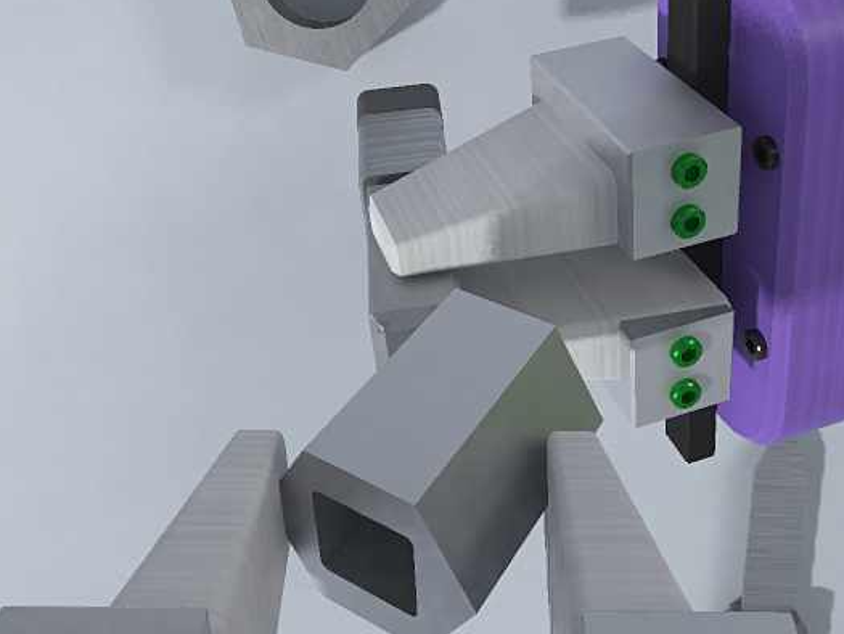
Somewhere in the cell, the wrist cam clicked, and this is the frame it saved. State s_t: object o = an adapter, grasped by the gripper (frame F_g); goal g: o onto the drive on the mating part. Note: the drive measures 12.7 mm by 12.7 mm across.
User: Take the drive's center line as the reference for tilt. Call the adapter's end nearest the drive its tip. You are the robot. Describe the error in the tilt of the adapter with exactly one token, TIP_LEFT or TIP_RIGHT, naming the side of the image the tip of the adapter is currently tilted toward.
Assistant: TIP_RIGHT

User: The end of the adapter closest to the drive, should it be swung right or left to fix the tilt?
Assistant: It should be swung left.

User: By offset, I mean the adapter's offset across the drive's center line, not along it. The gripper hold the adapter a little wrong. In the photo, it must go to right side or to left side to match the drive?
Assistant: Left side

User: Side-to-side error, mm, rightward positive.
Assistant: 10.6 mm

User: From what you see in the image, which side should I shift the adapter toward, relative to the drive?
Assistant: The left

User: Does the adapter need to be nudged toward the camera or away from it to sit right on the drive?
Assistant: Away from it

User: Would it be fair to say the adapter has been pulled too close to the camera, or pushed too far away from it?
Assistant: pulled

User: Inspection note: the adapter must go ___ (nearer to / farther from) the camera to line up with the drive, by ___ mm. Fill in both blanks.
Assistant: Farther from, 0.8 mm

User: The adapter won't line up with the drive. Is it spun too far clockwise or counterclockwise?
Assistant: It's spun 5.0° too far clockwise.

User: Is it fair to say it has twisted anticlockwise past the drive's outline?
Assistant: No

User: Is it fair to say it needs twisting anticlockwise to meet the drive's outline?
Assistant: Yes
